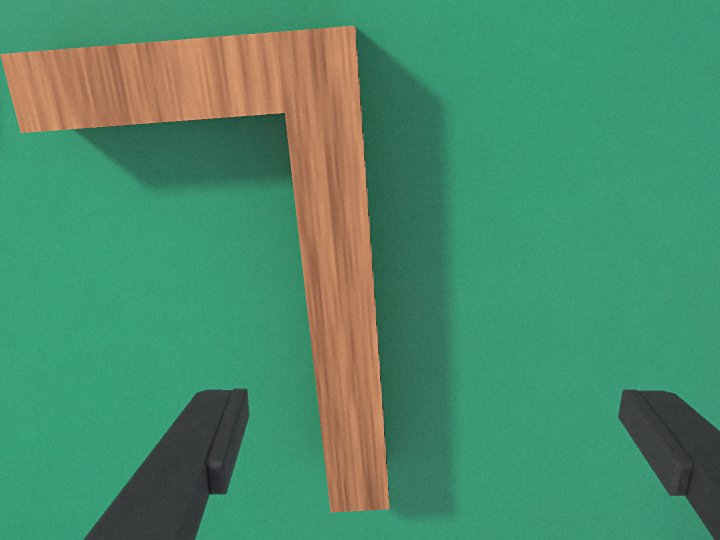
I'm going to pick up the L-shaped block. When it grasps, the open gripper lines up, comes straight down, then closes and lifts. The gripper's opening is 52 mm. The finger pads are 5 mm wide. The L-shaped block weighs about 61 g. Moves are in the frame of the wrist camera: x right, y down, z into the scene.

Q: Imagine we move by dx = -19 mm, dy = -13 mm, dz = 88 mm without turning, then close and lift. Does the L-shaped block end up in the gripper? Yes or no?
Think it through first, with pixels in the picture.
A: Open fingertips: (238, 289) and (422, 289)
Their height above the table: 26 mm
Way in: clear.
Between the pads: nothing. They close 2 mm short of it.
Answer: No

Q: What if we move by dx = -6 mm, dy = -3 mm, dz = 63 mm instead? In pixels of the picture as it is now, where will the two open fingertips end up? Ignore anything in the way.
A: (269, 333) and (484, 334)

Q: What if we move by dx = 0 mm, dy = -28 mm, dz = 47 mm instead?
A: (287, 226) and (528, 226)

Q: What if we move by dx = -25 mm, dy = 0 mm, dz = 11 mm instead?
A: (102, 386) and (430, 387)
